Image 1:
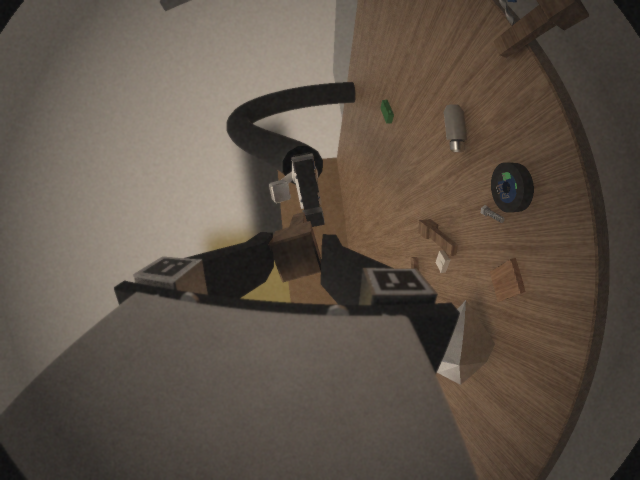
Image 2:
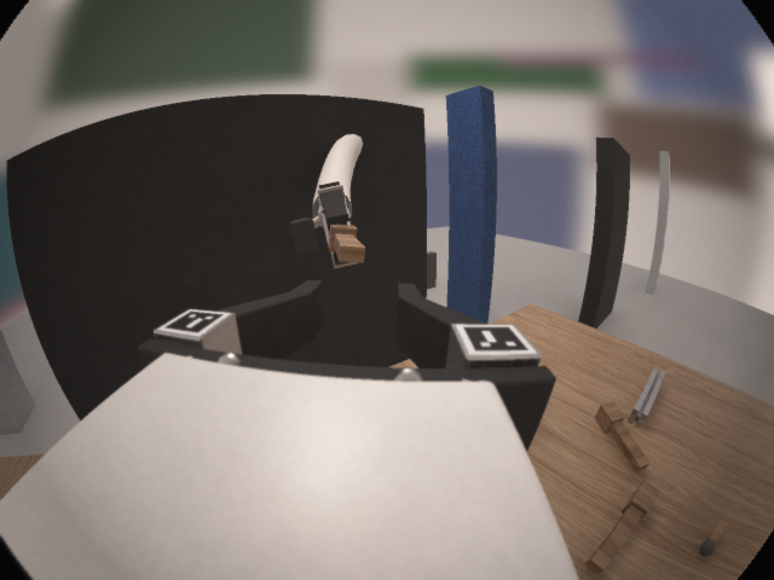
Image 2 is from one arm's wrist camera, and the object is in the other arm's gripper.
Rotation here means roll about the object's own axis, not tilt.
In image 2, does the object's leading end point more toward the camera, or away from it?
toward

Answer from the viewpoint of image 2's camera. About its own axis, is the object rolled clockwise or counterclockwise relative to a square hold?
clockwise

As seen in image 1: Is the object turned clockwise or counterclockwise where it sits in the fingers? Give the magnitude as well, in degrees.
counterclockwise, 17°

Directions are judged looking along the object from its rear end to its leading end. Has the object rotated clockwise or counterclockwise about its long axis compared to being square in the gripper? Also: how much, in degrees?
counterclockwise, 17°

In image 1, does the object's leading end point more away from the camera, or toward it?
away
